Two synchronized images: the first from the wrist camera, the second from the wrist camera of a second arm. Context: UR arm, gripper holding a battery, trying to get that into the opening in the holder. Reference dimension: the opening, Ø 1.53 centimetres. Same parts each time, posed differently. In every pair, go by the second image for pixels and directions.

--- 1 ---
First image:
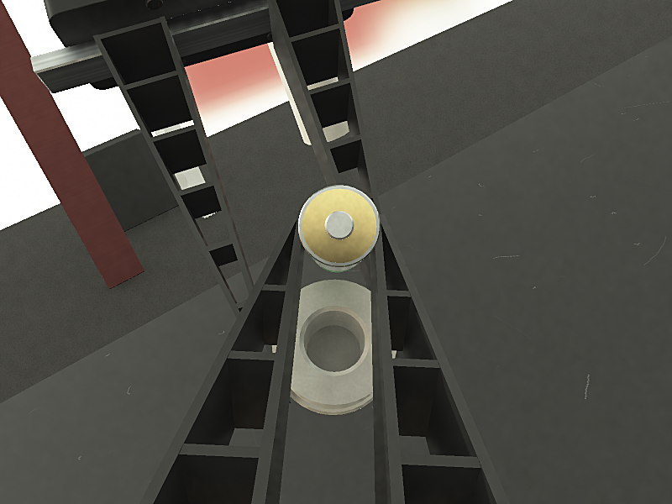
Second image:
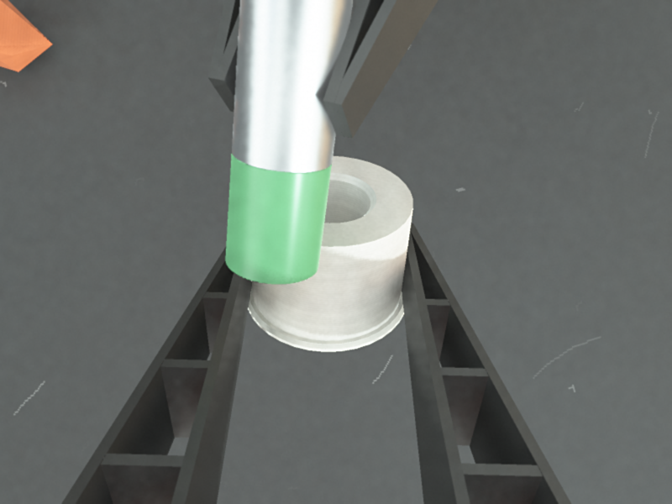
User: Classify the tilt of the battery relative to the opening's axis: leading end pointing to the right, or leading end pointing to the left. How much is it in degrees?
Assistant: left, 6°

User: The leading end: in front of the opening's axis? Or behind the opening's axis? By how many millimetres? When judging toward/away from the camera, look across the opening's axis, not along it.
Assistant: in front, 22.2 mm

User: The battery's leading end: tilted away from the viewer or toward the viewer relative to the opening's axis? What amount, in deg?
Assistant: toward, 13°
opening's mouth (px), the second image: (330, 196)

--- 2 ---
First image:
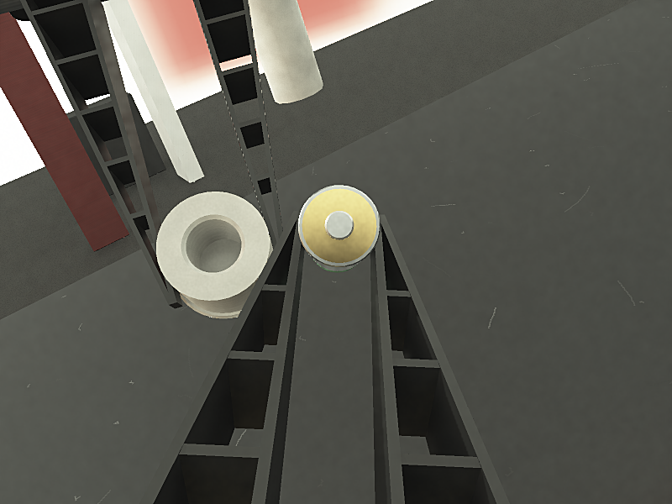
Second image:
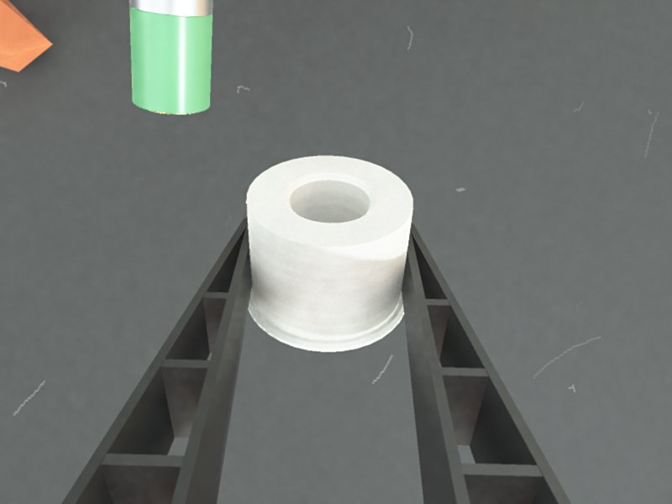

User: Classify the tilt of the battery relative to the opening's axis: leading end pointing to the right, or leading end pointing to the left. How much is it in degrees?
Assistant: left, 7°

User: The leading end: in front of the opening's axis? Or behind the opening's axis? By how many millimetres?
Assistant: behind, 17.7 mm

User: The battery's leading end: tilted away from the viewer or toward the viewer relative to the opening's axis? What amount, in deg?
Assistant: toward, 10°
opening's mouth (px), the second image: (330, 196)
